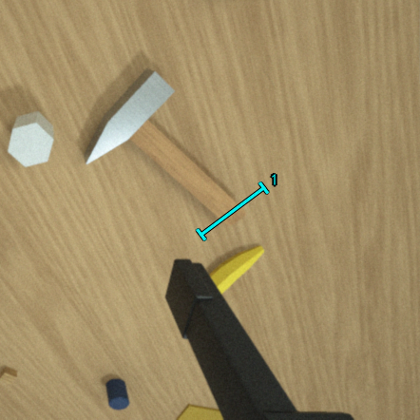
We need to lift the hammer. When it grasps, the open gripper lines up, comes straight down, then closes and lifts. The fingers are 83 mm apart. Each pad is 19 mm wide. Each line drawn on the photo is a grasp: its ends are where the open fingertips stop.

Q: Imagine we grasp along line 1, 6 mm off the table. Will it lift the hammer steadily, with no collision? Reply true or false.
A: false
